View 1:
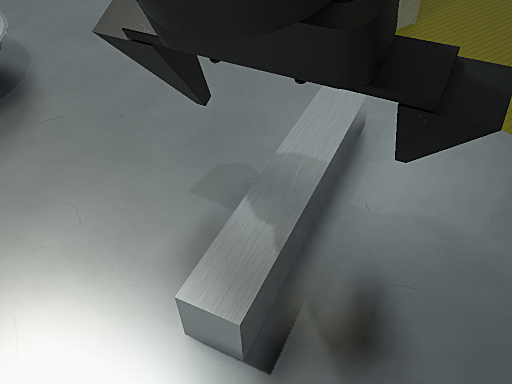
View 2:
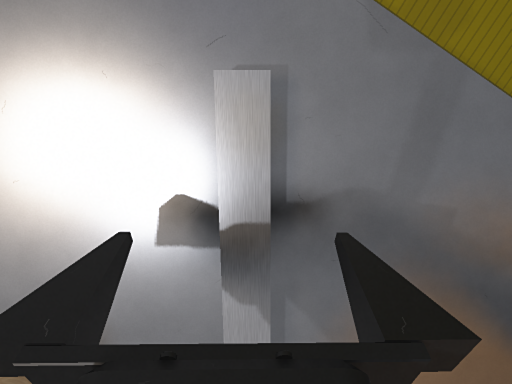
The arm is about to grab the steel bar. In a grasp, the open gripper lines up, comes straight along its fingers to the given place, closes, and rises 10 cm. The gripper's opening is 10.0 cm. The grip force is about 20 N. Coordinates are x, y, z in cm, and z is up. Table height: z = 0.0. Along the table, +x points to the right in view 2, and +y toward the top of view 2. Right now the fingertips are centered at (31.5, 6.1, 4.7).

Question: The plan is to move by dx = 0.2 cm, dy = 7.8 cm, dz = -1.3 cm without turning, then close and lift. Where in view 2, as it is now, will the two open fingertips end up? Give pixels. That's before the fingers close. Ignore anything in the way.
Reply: (133, 70) and (341, 75)

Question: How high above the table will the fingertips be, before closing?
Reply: 3.4 cm

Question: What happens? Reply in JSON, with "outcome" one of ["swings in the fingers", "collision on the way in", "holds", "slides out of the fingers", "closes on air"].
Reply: {"outcome": "closes on air"}
